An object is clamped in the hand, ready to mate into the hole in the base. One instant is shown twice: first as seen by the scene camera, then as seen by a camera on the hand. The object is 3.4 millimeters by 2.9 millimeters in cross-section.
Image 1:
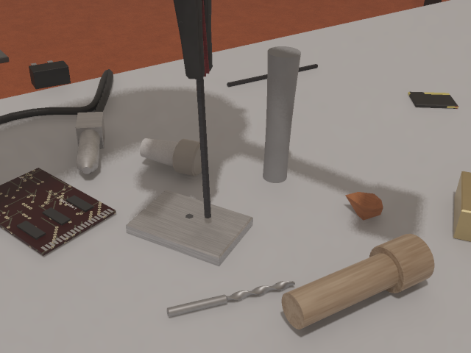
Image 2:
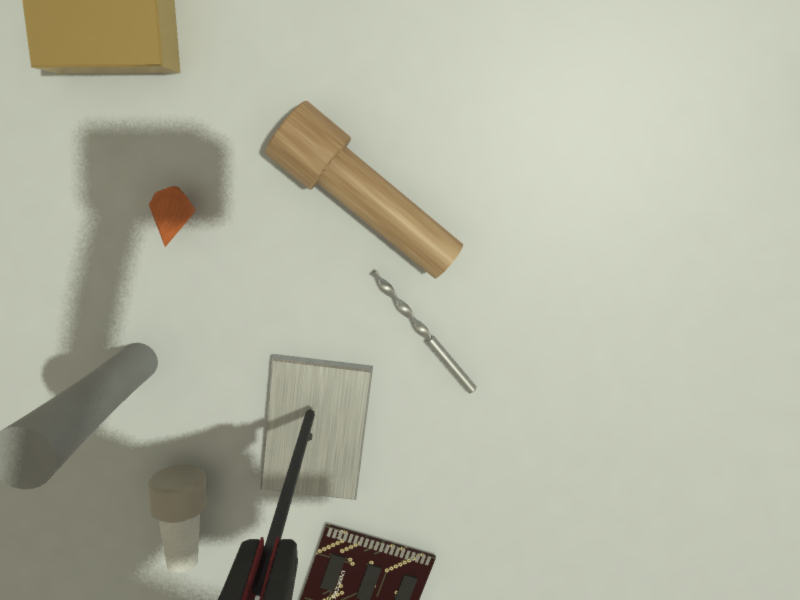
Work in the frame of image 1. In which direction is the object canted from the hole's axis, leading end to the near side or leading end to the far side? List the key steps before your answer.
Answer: If it were straight, the object would be seen about 54° from end-on
It's seen about 56° from end-on
Its back end leans 56 - 54 = 2° to the far side, so its leading end points to the near side
Final answer: Near side
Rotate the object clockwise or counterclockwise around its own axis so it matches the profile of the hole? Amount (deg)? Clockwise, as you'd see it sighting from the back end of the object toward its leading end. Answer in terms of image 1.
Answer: 7 degrees clockwise
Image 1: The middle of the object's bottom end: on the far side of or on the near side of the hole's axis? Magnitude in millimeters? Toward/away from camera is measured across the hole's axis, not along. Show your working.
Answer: Image 1: leading end at [207, 216], hole at [189, 216]
Image 2: leading end at [310, 413], hole at [307, 436]
Let g be the gap along the axis, d the offset away from image 1's camera, and s the offset to the right in image 1
s ≈ 8.6 mm
In image 1 it looks -0.5 mm out along the axis: 0.81 g + 0.59 d - 0.01 s = -0.5
In image 2 it looks -1.1 mm across the axis (right is positive): -0.77 d - 0.64 s = -1.1
Solving: g = 3.7 mm, d = -5.7 mm
Final answer: 5.7 mm to the near side
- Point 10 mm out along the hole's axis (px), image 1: [189, 198]
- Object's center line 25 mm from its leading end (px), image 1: [205, 169]
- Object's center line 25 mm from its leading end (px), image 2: [299, 451]
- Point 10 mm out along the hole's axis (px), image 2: [303, 449]
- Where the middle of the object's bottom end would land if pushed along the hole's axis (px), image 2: [311, 409]
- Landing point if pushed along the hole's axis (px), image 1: [207, 223]
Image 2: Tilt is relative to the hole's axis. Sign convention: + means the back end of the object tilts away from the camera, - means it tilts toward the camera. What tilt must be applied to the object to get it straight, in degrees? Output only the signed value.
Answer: -3
